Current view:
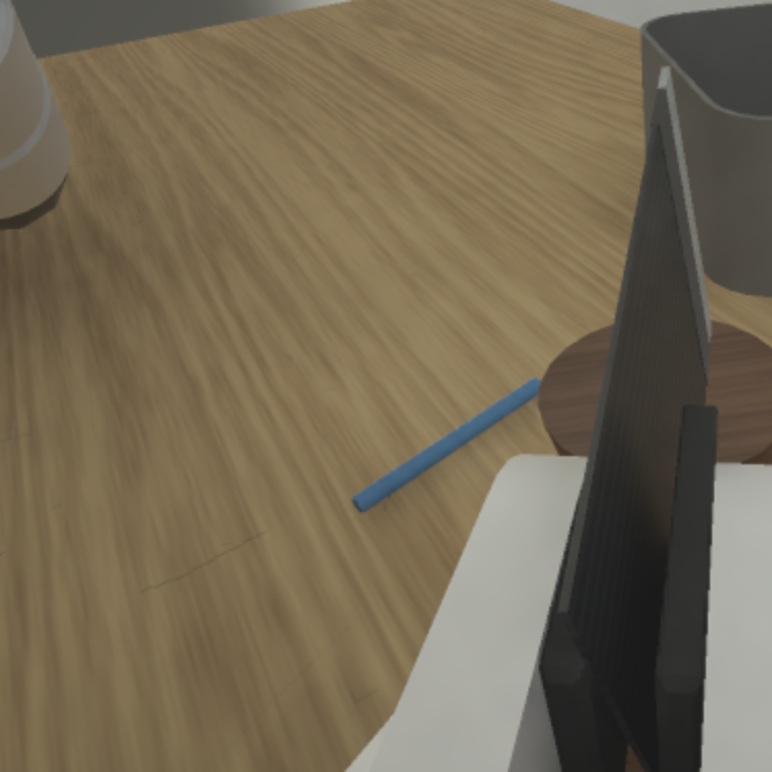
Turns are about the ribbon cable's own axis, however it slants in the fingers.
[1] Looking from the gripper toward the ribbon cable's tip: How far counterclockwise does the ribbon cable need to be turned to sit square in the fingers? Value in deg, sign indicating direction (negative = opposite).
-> -8
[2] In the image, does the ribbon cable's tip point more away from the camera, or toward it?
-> away
